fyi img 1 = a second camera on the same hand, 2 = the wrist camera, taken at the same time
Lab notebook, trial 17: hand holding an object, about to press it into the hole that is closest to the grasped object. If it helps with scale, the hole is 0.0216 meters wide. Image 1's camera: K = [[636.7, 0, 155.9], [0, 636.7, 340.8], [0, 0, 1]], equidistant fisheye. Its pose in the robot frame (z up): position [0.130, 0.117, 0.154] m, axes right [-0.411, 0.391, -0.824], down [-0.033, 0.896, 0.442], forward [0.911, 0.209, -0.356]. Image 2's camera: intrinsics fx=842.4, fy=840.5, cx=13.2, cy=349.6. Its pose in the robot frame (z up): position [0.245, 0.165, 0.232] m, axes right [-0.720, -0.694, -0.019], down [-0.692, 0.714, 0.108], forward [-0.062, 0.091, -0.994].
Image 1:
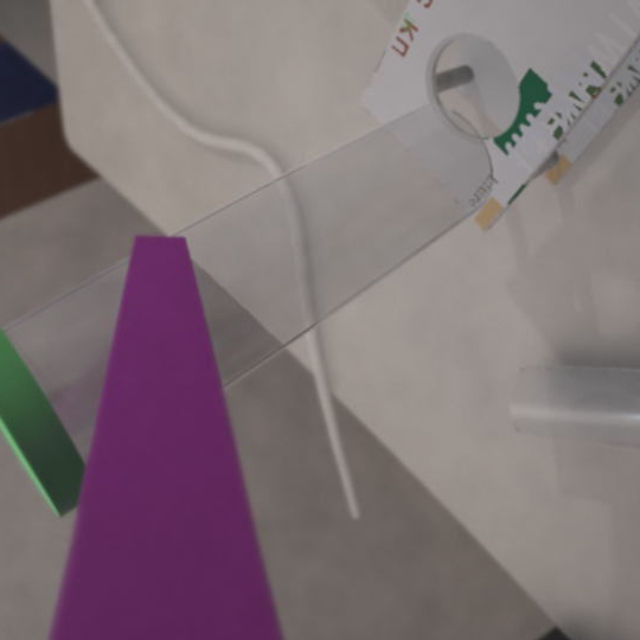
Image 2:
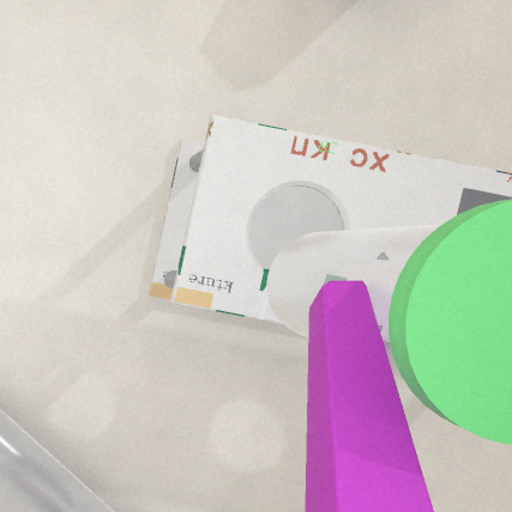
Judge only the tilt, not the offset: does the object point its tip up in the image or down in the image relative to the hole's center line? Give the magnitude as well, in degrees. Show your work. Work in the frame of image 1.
Tip at (445, 159)
50 mm back along its center line: (226, 293)
If it were straight, that would be at (224, 269)
The difference has a component of 23.8 px down in the image
At about 7.6 px/mm, that's 23.8 / 7.6 = 3.1 mm
Its rear end leans asin(3.1 / 50) = 4° that way, so its tip points up in the image
Answer: Up, 4°

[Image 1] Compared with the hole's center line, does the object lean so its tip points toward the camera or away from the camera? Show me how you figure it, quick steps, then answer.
If it were straight, the object would be seen about 39° from end-on
It's seen about 42° from end-on
Its rear end leans 42 - 39 = 3° away from the camera, so its tip points toward the camera
Answer: Toward

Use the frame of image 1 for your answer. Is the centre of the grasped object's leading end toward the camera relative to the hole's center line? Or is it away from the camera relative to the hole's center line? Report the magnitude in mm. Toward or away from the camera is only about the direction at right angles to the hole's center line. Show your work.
Image 1: tip at (445, 159), hole at (471, 89)
Image 2: tip at (319, 284), hole at (298, 233)
Let g be the gap along the axis, d the offset away from image 1's camera, and s the offset downward in image 1
s ≈ 10.2 mm
In image 1 it looks 8.9 mm out along the axis: 0.56 g + 0.83 d - 0.06 s = 8.9
In image 2 it looks 3.5 mm out along the axis: 0.3 g - 0.69 d - 0.66 s = 3.5
Solving: g = 23.7 mm, d = -4.5 mm
Answer: Toward, 4.5 mm
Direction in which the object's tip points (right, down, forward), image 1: [0.81, -0.50, 0.30]
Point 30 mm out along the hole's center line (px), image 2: (348, 228)
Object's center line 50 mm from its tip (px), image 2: (412, 301)
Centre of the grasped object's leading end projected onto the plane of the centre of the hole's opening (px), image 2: (283, 281)
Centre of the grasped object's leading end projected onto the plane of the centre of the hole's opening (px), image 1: (508, 129)

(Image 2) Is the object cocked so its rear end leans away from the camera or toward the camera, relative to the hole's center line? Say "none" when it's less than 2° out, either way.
Toward

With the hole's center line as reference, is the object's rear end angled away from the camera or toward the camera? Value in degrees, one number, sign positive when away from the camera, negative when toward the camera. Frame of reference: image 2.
-5
